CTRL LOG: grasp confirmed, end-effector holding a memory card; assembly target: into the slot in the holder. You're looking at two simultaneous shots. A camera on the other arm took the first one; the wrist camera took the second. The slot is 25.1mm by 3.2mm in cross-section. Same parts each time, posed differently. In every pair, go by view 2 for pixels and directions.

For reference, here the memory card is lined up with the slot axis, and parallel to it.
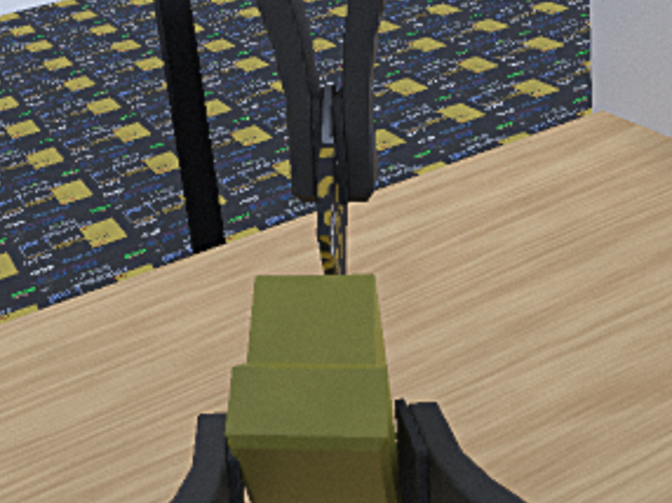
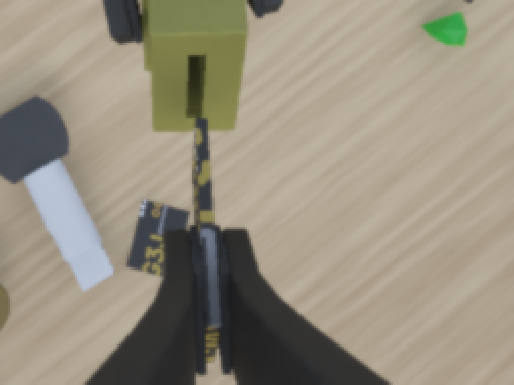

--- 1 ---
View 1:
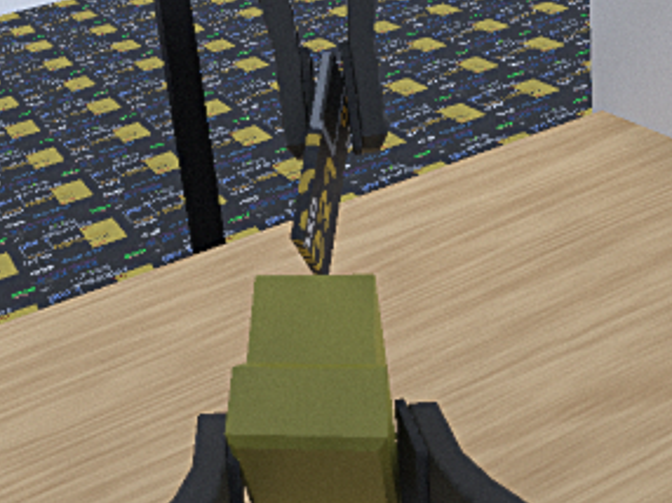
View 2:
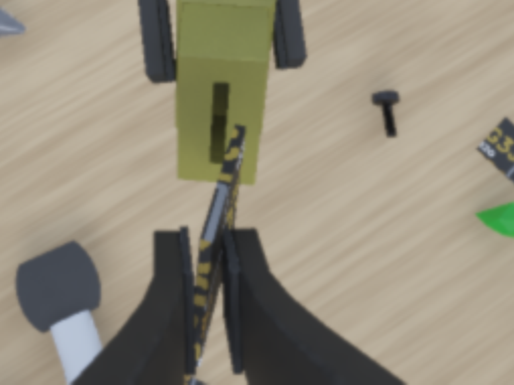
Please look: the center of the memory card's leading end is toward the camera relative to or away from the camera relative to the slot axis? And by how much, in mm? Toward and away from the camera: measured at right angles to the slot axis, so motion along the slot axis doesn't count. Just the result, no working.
toward, 1.5 mm

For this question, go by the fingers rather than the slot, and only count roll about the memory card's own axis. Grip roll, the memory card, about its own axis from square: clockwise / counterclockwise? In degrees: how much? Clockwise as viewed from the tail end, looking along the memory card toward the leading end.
clockwise, 5.5 degrees

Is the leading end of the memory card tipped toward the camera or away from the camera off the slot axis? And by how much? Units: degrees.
away, 19.2 degrees

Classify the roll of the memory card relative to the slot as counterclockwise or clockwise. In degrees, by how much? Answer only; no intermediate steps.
clockwise, 1.1 degrees
